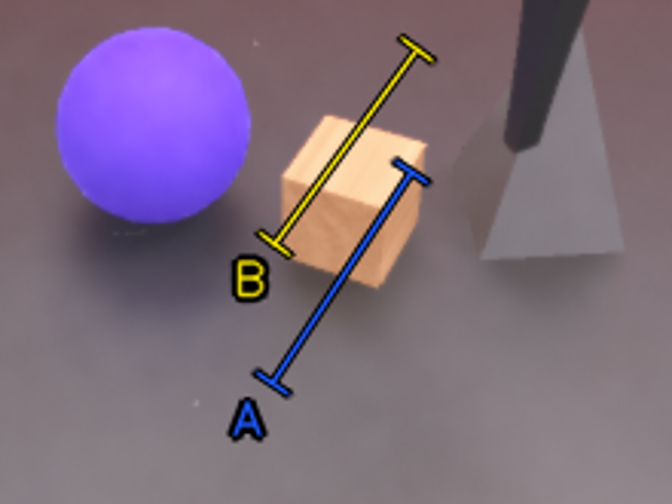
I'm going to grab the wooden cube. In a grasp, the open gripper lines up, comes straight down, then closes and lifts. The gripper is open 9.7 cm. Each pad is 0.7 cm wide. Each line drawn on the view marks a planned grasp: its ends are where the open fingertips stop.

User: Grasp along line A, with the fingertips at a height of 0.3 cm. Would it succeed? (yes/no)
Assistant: yes
